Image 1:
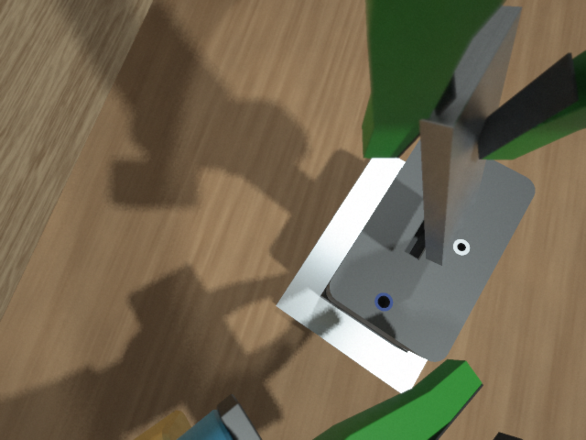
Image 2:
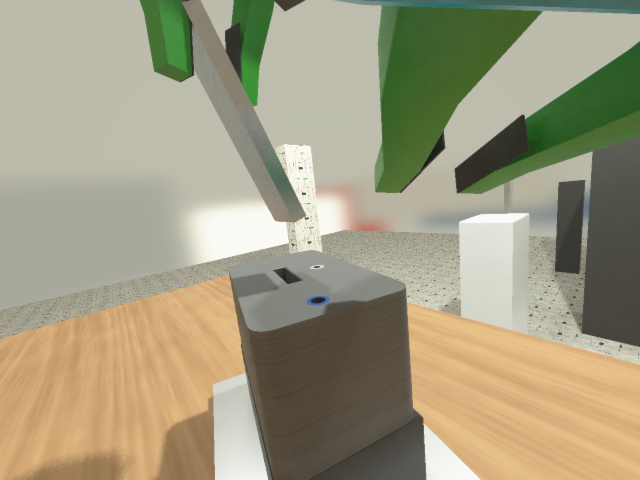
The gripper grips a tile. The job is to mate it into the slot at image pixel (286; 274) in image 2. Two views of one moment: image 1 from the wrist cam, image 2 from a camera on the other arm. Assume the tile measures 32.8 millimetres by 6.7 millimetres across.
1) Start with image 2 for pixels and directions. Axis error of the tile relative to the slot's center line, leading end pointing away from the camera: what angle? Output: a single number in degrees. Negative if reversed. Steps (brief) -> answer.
If it were straight, the tile would be seen about 86° from end-on
It's seen about 81° from end-on
Its tail end leans 86 - 81 = 5° closer to the camera, so its leading end points farther from the camera
Final answer: 5
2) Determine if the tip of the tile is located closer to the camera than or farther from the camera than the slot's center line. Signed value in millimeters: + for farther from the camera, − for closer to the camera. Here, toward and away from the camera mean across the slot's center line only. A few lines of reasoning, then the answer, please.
Image 2: leading end at (289, 219), slot at (286, 274)
Image 1: leading end at (451, 229), slot at (428, 227)
Let g be the gap along the axis, d the offset away from image 2's camera, and s the offset to the right in image 2
s ≈ 5.5 mm
In image 2 it looks 27.3 mm out along the axis: 0.96 g + 0.27 d - 0.01 s = 27.3
In image 1 it looks 6.9 mm out along the axis: 0.37 g + 0.92 d + 0.12 s = 6.9
Solving: g = 30.0 mm, d = -5.3 mm
Final answer: -5.3
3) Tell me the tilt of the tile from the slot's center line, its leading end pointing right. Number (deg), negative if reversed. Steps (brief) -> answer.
Leading end at (289, 219)
50 mm back along its center line: (239, 121)
If it were straight, that would be at (275, 115)
The difference has a component of 36.7 px left
At about 2.18 px/mm, that's 36.7 / 2.18 = 16.8 mm
Its tail end leans asin(16.8 / 50) = 20° that way, so its leading end points right
Final answer: 20
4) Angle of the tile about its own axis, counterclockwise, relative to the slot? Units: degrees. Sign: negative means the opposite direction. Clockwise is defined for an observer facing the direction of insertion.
2
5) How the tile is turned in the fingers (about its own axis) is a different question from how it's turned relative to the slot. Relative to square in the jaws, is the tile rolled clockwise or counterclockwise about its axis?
clockwise
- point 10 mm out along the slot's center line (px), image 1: (434, 223)
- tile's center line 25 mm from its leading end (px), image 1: (454, 202)
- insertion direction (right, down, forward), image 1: [0.07, 0.24, 0.97]
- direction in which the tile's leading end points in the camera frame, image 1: [0.35, 0.41, 0.84]
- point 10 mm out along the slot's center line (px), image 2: (283, 256)
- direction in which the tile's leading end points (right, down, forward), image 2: [0.42, 0.86, 0.27]
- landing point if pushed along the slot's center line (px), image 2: (296, 275)
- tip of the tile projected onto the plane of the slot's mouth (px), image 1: (428, 242)
